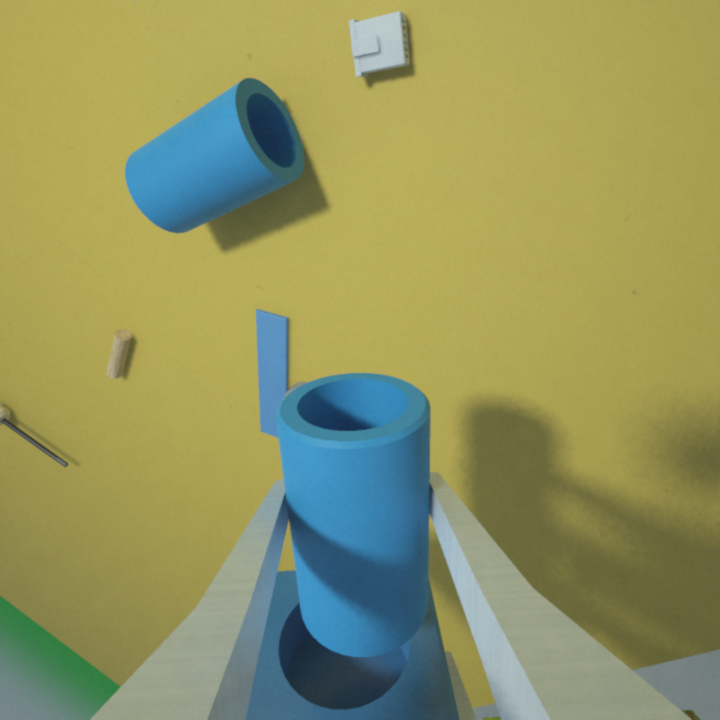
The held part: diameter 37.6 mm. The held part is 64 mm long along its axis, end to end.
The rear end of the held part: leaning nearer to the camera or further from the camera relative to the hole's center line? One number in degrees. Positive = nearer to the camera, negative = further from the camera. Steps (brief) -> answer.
If it were straight, the held part would be seen about 39° from end-on
It's seen about 41° from end-on
Its rear end leans 41 - 39 = 2° further from the camera, so its tip points nearer to the camera
Answer: -2

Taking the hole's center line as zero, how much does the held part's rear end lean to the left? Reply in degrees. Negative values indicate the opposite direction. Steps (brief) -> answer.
Tip at (364, 595)
50 mm back along its center line: (355, 451)
If it were straight, that would be at (358, 454)
The difference has a component of 2.3 px to the left
At about 3.93 px/mm, that's 2.3 / 3.93 = 0.6 mm
Its rear end leans asin(0.6 / 50) = 1° that way, so its tip points to the right
Answer: +1

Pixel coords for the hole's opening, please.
(344, 637)

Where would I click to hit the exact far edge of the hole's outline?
(342, 582)

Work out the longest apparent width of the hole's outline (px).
133 px

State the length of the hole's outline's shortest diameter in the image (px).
124 px

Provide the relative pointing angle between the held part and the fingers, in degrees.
77 deg

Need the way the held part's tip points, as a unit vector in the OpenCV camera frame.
[0.04, 0.93, 0.37]

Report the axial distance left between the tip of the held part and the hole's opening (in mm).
17.6 mm

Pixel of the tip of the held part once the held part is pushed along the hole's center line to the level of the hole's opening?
(365, 635)
